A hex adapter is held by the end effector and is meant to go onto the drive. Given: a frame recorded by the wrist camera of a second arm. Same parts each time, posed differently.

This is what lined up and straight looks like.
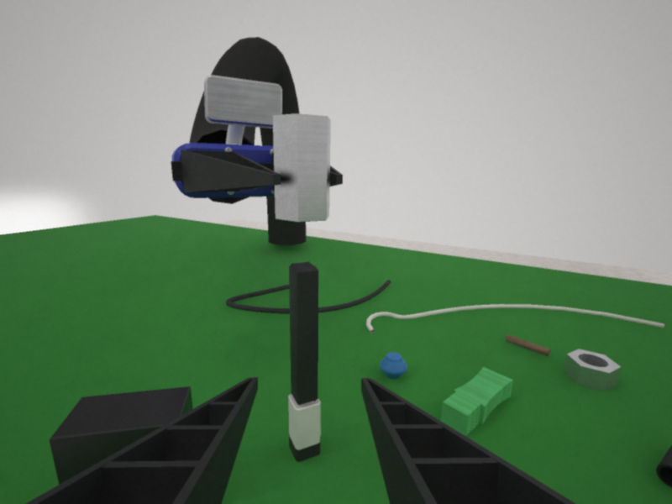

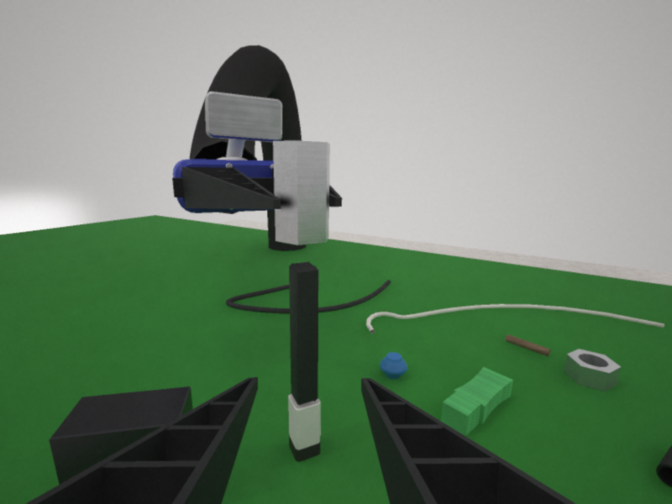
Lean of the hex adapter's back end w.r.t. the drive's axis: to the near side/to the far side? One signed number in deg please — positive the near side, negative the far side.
0
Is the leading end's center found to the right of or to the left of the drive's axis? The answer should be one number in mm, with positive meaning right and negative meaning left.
-0.2
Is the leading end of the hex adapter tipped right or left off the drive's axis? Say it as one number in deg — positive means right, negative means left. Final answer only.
0
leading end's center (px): (303, 239)

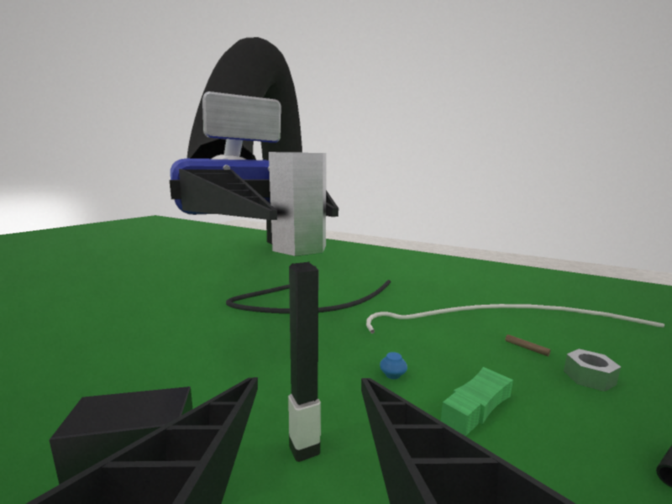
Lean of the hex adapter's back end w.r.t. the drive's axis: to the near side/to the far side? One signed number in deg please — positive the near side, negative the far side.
1
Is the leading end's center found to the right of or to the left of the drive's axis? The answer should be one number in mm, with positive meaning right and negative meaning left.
-1.7
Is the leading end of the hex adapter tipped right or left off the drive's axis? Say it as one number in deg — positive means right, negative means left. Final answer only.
1
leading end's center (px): (300, 248)

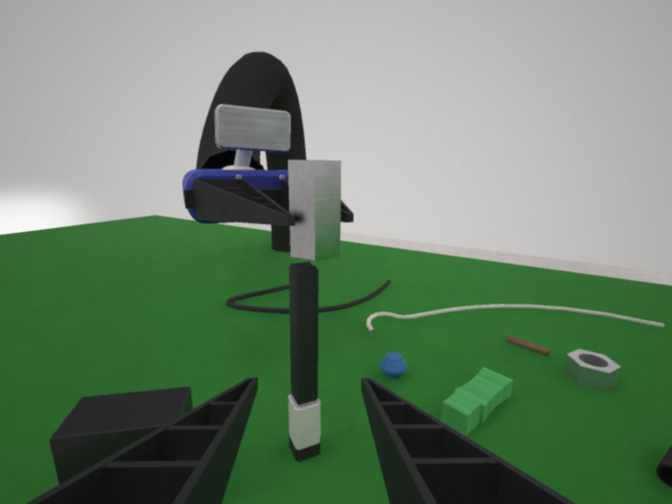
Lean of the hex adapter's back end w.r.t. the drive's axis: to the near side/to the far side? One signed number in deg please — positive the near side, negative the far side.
1
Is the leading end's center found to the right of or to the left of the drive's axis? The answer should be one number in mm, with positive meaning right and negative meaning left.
6.6
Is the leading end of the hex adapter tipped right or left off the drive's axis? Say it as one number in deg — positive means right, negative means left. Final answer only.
1
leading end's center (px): (315, 253)

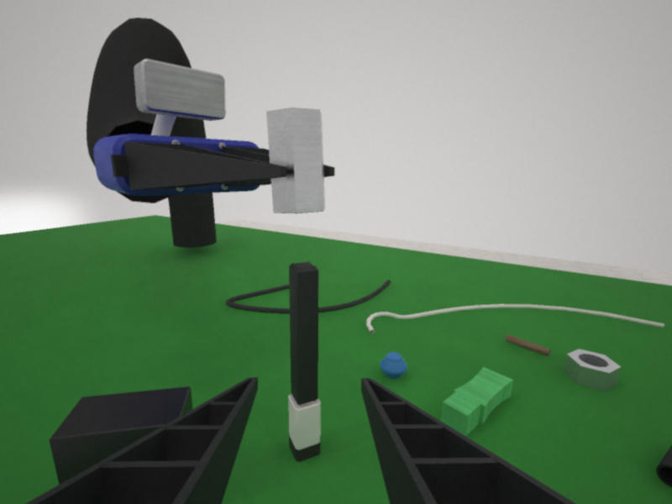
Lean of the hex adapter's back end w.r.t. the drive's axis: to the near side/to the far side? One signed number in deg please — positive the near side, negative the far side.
-3
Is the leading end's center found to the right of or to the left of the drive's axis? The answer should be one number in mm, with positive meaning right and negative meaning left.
-1.6
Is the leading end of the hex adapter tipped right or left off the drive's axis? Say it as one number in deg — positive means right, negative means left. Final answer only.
3
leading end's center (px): (300, 210)
